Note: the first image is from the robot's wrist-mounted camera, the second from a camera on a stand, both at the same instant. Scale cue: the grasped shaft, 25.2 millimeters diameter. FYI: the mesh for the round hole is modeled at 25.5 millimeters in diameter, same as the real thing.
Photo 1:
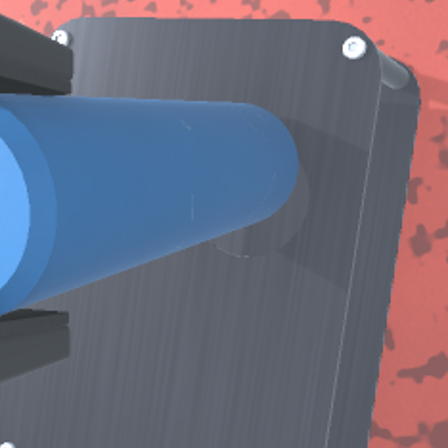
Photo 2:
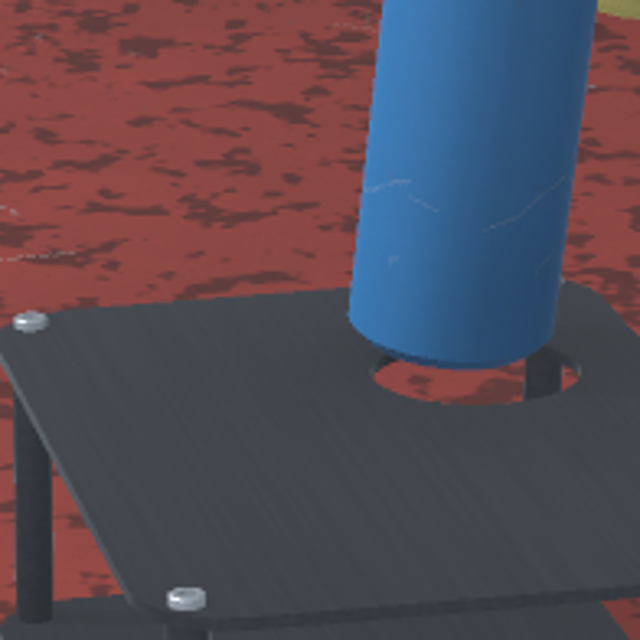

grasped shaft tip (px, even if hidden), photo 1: (238, 164)
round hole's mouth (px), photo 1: (247, 196)
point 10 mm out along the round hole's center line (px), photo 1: (229, 194)
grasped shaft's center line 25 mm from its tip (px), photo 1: (196, 170)
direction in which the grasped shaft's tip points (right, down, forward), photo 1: [0.53, -0.09, 0.85]
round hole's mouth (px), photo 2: (475, 370)
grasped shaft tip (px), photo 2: (448, 335)
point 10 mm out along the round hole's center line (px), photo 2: (477, 292)
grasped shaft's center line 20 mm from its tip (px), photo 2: (467, 184)
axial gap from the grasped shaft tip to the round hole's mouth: 0.003 m
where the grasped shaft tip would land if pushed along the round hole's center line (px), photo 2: (448, 356)
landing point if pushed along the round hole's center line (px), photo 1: (242, 164)

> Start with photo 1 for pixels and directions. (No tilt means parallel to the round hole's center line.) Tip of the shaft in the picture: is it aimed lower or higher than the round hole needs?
higher

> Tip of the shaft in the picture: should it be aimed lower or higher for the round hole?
lower

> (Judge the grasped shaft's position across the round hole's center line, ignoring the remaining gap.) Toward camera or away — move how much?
2 mm toward the camera.

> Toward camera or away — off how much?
2 mm away from the camera.

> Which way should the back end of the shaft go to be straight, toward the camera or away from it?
Away from the camera, by 4°.

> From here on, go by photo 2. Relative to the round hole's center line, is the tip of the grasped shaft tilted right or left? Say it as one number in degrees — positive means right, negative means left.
-5

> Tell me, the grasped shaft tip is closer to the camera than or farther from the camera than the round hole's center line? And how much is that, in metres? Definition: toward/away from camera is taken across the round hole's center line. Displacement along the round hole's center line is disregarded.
0.006 m farther

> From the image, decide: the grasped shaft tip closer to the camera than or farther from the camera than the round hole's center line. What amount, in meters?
0.006 m farther

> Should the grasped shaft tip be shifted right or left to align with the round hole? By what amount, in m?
0.003 m right
